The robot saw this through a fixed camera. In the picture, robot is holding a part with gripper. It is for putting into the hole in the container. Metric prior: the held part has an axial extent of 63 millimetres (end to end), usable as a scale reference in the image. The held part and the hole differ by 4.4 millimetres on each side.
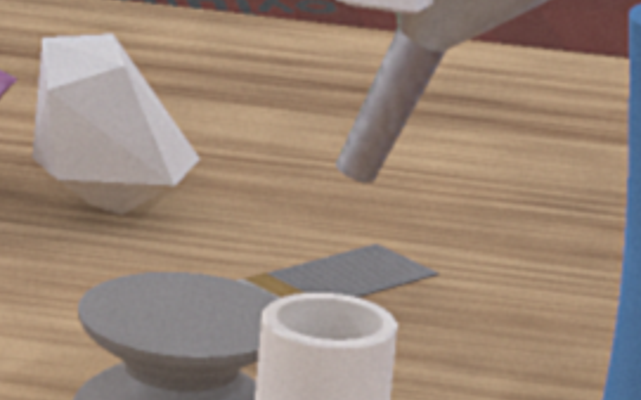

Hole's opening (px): [329, 318]
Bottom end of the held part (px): [354, 172]
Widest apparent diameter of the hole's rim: 107 px
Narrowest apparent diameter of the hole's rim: 41 px
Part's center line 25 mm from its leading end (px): [423, 36]
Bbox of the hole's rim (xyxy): [276, 297, 382, 340]
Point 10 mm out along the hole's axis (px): [334, 260]
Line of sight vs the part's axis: 69°
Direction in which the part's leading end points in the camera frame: [-0.40, 0.83, 0.38]
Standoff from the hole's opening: 27.1 mm
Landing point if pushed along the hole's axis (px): [340, 331]
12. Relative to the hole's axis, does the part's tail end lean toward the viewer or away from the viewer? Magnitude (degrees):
Toward, 2°
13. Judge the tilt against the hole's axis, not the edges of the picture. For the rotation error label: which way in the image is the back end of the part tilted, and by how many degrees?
Right, 20°
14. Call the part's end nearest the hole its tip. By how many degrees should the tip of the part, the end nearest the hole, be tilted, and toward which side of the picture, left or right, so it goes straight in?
20° to the right
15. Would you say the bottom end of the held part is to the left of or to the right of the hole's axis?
Right
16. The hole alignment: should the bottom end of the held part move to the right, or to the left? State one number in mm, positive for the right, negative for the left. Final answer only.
-1.9
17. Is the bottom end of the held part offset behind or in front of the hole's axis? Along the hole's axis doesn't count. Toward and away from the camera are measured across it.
In front
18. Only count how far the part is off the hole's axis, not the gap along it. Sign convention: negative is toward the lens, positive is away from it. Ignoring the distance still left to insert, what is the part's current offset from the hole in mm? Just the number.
-4.7
